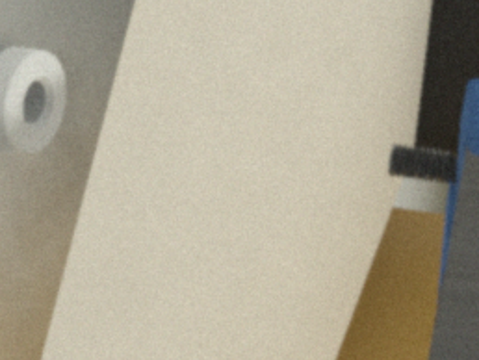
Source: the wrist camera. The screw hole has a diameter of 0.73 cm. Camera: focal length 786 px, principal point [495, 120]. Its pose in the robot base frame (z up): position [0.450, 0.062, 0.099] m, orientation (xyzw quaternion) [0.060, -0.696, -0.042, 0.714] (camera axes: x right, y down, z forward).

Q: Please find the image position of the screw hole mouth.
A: [39, 103]
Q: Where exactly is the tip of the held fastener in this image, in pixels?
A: [391, 159]
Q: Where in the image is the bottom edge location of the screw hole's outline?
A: [35, 124]
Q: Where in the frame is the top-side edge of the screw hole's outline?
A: [42, 81]
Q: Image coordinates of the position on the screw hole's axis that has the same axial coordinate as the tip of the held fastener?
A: [390, 153]
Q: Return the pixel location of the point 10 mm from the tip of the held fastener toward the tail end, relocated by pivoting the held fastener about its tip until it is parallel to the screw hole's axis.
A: [448, 167]
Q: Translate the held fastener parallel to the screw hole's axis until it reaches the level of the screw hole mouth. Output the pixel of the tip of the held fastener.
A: [45, 109]
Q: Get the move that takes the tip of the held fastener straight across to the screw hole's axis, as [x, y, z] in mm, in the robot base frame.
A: [2.2, -1.1, 0.0]
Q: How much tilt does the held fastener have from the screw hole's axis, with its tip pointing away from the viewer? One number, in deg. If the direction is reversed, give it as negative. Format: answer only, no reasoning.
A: +4
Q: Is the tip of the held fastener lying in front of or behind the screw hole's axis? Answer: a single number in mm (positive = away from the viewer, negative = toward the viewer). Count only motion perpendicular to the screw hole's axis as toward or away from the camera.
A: +2.3
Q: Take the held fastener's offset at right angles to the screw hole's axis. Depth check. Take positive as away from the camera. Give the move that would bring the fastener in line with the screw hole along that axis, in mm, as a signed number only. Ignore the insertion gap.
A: -2.3
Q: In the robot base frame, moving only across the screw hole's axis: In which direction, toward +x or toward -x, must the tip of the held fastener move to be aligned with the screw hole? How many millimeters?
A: +x, 2.2 mm
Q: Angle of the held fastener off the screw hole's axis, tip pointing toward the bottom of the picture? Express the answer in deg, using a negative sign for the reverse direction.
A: 0
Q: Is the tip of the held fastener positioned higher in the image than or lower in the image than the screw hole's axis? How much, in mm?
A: lower, 1.0 mm
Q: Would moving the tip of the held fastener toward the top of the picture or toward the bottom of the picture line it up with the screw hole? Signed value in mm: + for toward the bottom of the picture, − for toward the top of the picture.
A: -1.0
